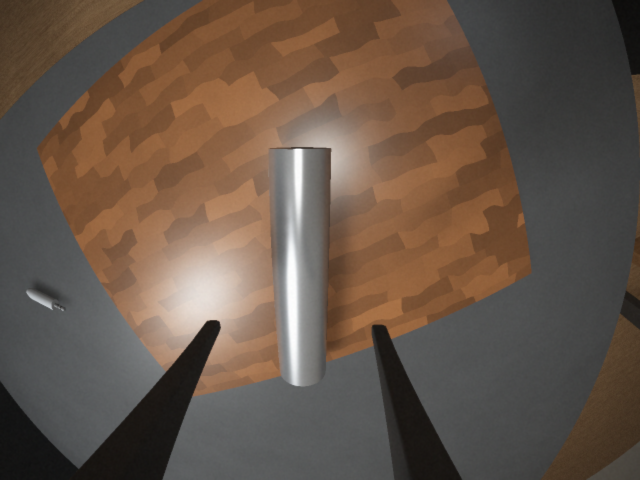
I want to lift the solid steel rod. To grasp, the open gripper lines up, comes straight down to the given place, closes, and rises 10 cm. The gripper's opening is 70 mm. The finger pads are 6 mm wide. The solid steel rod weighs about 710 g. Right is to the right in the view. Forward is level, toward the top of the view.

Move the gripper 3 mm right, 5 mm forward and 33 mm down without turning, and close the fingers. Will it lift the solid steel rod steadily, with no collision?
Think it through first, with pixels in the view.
Open fingertips: (241, 284) and (369, 286)
Their height above the table: 14 mm
Way in: clear.
The fingers overlap it by 15 mm from their tips.
Width at the pads: 28 mm
Once gripped, the pads press on it head-on.
Weight: about 710 g
Center of mass: (300, 278), 5 mm horizontally from the middle of where it's gripped
The pads can hold that.
Answer: Yes
